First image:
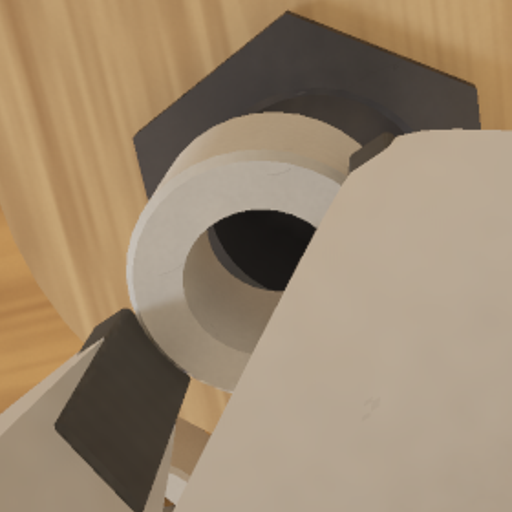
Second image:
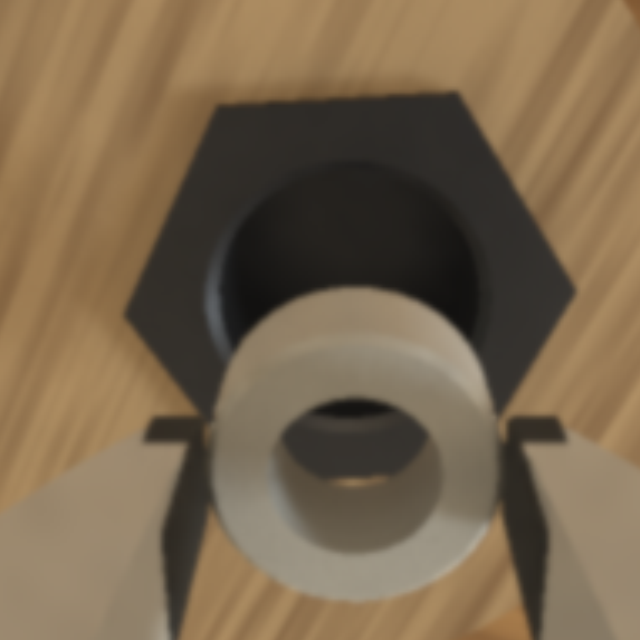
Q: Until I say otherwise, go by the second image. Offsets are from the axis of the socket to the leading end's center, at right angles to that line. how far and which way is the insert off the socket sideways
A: 0.8 mm right
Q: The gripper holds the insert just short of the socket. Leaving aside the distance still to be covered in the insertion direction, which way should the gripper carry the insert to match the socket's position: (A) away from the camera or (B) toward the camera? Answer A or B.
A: B
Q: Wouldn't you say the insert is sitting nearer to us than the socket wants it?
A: No
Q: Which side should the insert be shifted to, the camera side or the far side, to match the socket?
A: The camera side, 7.7 mm.
